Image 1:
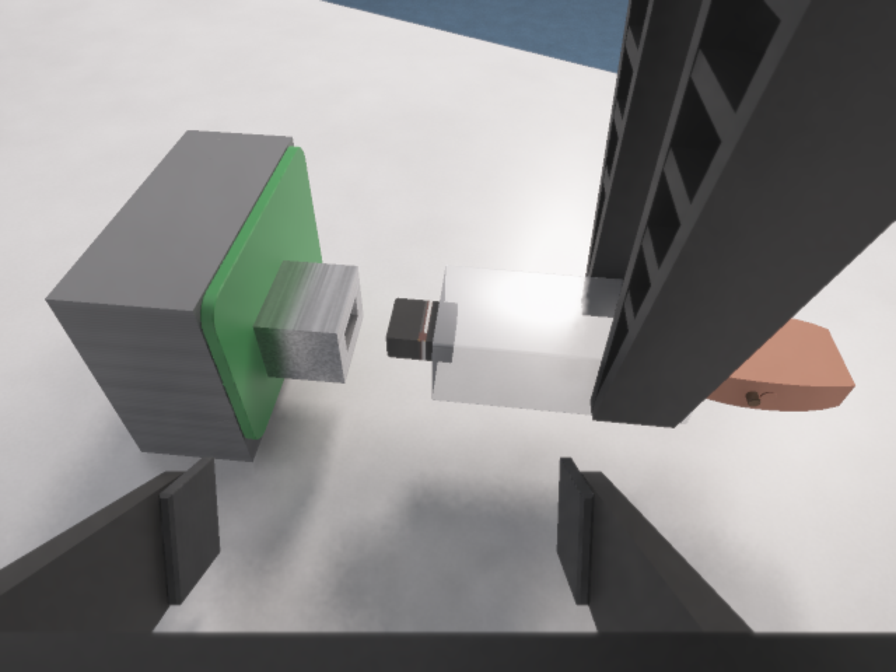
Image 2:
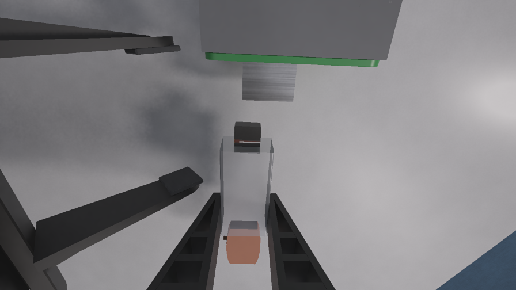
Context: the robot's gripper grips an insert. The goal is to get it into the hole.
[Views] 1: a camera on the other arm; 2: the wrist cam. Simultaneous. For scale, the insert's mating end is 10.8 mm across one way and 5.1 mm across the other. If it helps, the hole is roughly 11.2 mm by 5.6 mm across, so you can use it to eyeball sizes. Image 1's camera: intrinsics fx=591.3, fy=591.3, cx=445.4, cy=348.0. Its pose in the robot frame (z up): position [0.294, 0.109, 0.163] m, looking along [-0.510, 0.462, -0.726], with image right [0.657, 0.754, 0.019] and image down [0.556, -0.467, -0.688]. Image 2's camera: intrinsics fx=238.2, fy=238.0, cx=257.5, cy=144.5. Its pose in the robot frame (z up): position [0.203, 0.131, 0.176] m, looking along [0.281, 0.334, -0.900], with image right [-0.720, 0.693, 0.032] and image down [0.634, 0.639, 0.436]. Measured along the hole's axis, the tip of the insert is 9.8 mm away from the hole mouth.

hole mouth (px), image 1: (351, 323)
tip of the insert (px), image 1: (391, 326)
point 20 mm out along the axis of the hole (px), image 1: (448, 331)
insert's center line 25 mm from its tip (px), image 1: (524, 338)
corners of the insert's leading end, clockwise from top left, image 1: (395, 298), (395, 317), (387, 355), (385, 337)
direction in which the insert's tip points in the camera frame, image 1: [-0.99, -0.09, 0.05]
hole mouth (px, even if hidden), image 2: (266, 96)
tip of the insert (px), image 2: (247, 124)
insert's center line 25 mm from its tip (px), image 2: (245, 175)
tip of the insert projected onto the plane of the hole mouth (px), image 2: (248, 100)
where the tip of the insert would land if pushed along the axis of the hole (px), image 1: (339, 322)
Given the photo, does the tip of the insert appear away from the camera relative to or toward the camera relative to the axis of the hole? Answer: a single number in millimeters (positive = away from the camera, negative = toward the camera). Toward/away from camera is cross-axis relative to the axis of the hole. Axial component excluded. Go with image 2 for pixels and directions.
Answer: -8
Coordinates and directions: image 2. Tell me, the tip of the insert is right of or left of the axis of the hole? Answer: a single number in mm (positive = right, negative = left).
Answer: -7
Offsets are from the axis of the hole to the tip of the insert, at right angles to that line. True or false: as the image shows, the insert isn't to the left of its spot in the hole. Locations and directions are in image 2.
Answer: False
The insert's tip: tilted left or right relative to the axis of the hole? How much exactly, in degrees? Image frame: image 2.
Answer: 1 degree right
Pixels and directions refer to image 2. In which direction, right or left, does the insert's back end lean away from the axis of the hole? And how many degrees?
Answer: 1 degree left
